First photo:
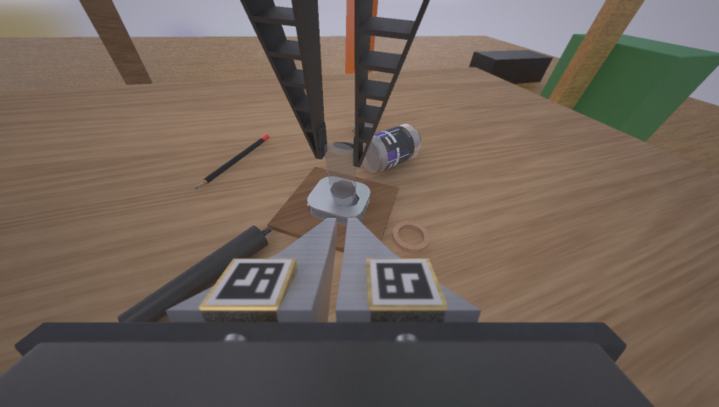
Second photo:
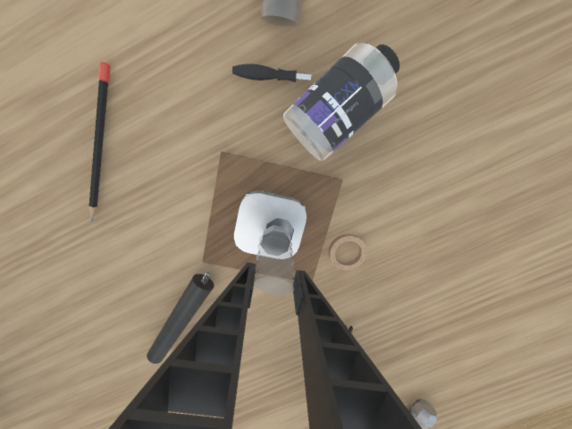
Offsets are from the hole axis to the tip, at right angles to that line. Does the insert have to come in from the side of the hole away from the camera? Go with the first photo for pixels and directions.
No

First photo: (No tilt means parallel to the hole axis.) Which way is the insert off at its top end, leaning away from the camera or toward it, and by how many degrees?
Toward the camera, 9.2°

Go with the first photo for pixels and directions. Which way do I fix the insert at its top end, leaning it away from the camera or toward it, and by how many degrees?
Away from the camera, 9.2°

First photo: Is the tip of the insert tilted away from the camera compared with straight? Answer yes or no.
yes

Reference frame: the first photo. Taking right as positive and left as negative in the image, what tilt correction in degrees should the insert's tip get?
-3.9°

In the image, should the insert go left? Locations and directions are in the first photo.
No

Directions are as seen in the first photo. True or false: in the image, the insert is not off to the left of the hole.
False

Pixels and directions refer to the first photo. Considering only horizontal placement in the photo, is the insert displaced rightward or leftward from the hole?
It's displaced leftward.
